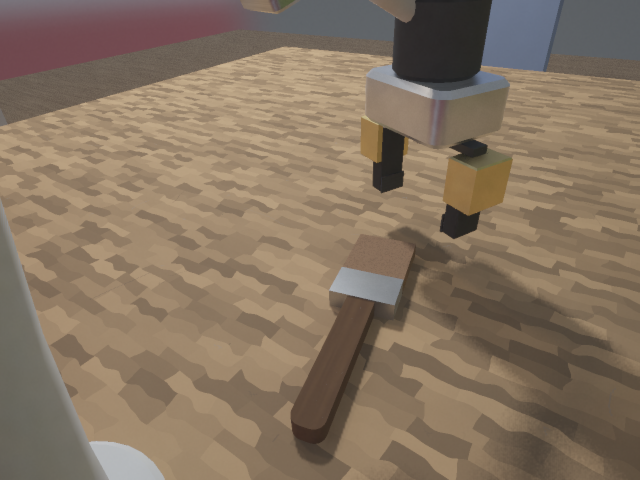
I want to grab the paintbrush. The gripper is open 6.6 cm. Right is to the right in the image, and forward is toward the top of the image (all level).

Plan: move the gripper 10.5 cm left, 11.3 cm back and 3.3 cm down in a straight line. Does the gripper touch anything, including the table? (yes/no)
yes
